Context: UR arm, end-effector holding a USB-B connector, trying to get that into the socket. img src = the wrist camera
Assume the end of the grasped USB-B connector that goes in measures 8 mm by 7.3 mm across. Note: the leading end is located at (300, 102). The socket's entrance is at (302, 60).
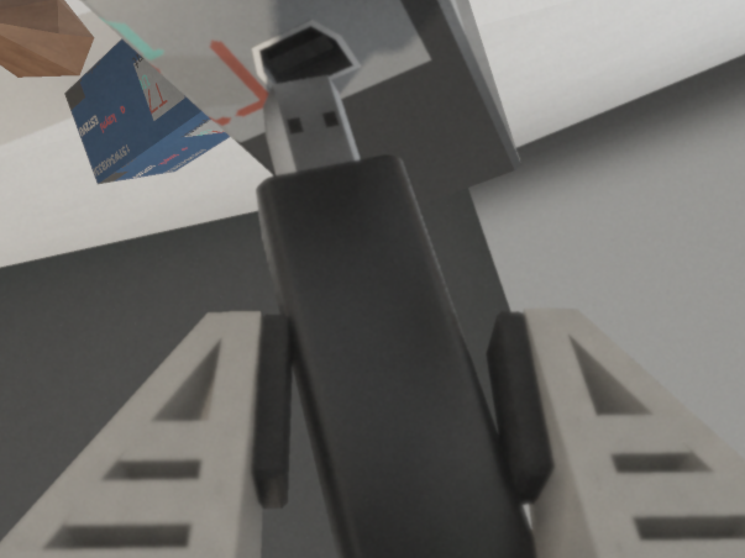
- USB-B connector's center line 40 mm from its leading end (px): (410, 480)
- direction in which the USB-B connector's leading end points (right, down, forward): [-0.25, -0.87, 0.42]
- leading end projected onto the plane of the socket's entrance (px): (297, 85)
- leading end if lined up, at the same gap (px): (305, 78)
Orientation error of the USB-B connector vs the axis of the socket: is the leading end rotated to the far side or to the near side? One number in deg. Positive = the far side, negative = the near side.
1
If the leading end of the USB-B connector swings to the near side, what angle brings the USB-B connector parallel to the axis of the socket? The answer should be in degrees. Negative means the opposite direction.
1
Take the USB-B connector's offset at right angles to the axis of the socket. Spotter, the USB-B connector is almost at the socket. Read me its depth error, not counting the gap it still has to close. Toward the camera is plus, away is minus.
-3.6 mm
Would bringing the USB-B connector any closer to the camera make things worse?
No
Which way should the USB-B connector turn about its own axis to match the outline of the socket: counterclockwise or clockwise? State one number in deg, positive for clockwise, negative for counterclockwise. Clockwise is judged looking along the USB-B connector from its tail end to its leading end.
-26
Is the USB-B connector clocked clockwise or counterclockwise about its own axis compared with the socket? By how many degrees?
clockwise, 26°
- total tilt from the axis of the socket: 5°
